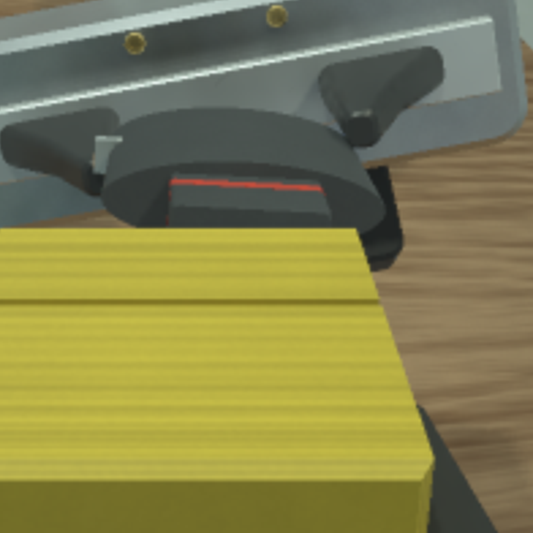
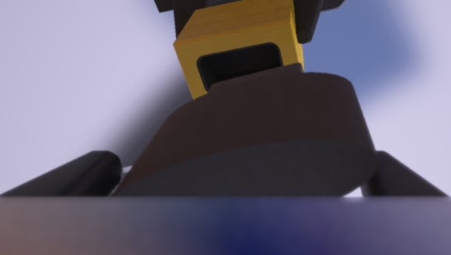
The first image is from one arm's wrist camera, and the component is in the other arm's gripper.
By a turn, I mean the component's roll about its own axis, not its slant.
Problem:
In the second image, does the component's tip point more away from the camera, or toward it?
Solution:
away
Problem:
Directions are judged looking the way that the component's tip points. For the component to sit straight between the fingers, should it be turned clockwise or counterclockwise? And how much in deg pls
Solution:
clockwise, 14°
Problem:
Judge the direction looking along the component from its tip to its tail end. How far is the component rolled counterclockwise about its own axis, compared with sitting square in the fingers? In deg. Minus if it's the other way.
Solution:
-14
